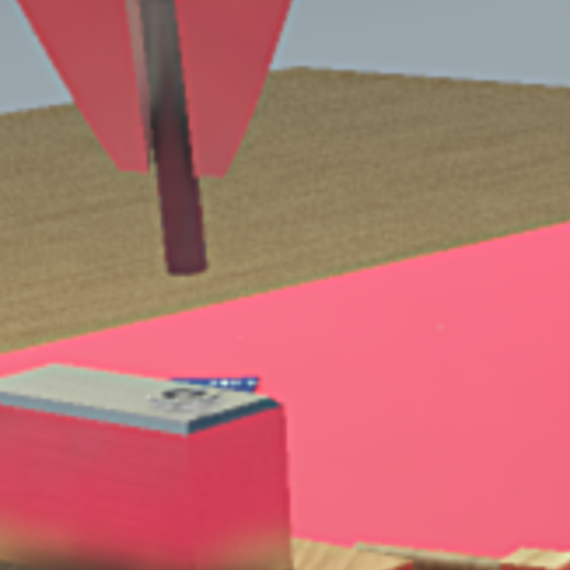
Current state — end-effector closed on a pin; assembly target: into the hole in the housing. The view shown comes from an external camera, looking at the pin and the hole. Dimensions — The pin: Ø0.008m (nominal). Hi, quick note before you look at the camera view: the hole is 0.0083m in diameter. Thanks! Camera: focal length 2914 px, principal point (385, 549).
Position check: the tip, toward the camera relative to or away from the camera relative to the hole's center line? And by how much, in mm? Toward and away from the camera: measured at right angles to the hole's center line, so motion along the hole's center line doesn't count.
Unclear from this view: probably between 6.0 mm toward and 7.0 mm away. I'd look again from closer, or from another side.
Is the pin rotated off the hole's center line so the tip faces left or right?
Right
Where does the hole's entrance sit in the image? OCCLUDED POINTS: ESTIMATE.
(184, 393)
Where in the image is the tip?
(187, 272)
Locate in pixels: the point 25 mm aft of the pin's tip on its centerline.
(174, 141)
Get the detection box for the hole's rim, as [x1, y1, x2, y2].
[163, 388, 206, 398]
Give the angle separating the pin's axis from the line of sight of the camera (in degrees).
77
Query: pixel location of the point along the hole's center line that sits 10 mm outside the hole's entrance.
(181, 341)
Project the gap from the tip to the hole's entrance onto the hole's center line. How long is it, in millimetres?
22.2 mm
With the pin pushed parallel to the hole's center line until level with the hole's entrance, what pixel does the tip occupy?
(194, 387)
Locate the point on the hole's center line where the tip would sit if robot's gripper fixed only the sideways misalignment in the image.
(177, 277)
